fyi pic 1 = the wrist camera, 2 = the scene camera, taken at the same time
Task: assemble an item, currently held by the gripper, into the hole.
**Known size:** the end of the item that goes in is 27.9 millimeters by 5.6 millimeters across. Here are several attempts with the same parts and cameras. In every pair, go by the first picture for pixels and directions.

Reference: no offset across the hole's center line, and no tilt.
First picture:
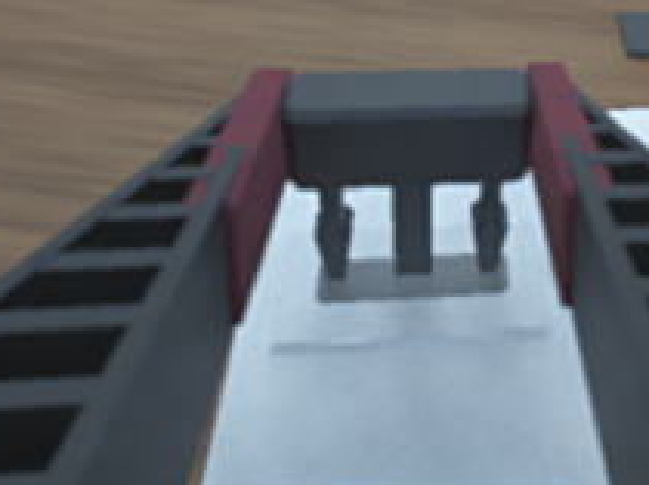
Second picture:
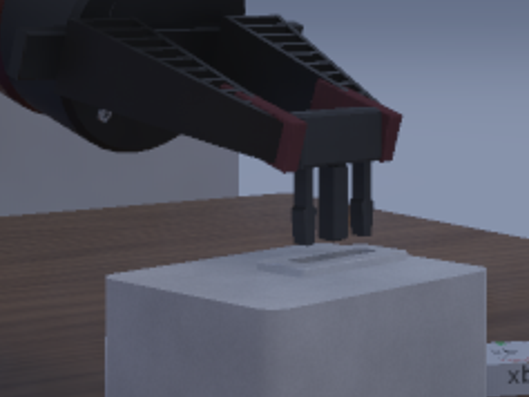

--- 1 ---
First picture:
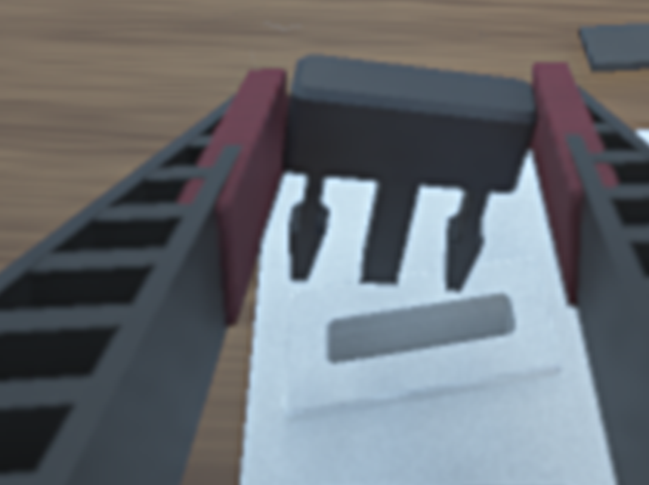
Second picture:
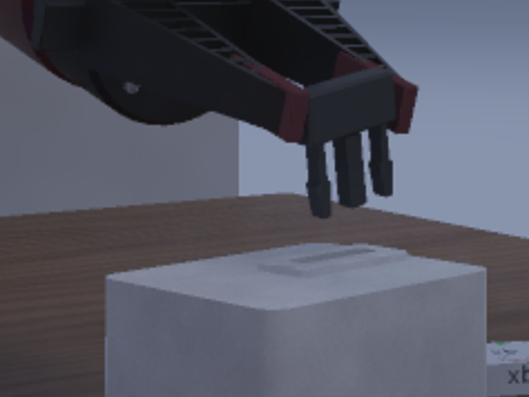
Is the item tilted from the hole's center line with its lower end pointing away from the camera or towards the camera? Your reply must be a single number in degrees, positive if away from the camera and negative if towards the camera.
-4

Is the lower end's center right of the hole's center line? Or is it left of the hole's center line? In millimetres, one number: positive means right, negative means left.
-6.1
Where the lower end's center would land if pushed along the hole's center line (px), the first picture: (381, 322)
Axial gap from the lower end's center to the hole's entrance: 13.2 mm
